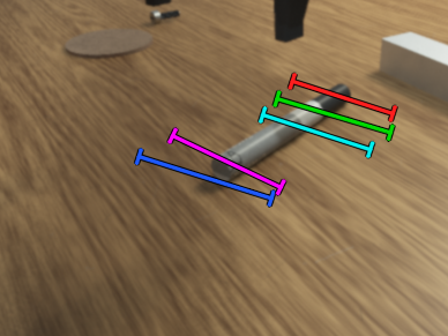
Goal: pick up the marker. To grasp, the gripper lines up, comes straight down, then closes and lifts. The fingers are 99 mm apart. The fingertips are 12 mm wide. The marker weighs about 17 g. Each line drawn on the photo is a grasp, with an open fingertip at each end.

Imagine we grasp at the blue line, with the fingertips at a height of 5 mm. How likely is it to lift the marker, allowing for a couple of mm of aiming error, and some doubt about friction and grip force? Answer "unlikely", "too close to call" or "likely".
unlikely
